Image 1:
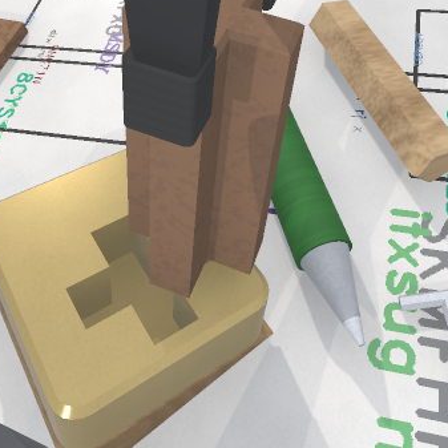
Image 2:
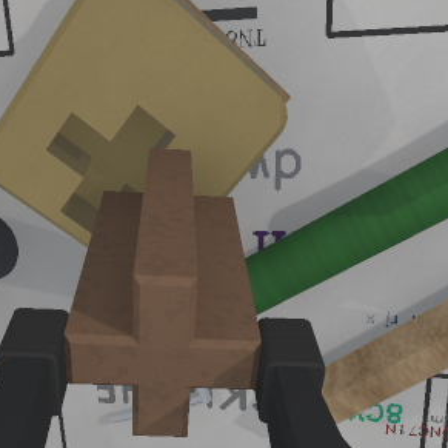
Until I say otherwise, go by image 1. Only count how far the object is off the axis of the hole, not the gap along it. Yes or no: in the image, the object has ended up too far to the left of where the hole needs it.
No
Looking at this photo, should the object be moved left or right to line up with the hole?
It should be moved left.
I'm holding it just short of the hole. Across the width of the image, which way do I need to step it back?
To the left.
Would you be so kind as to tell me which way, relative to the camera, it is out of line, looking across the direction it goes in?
Away from the camera
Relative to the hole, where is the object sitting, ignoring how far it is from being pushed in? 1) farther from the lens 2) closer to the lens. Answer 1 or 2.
1
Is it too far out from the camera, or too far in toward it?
Too far out from the camera, 9.8 mm.
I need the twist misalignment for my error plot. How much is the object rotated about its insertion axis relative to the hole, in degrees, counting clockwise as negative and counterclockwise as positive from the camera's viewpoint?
36°
